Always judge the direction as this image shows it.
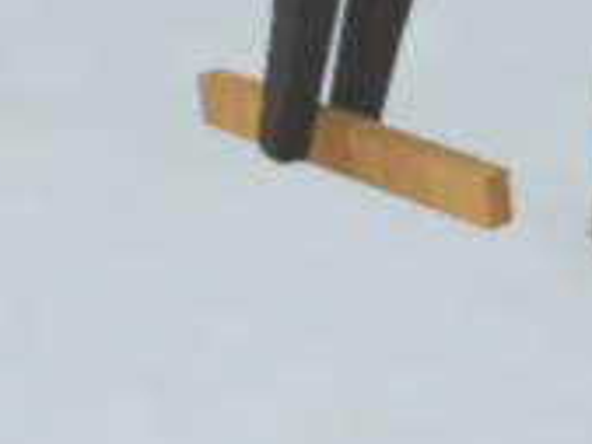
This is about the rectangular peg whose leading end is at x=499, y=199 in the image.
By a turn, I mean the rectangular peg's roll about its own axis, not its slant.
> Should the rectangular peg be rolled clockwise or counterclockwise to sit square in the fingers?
clockwise
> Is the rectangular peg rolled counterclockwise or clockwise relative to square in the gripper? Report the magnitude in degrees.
16° counterclockwise
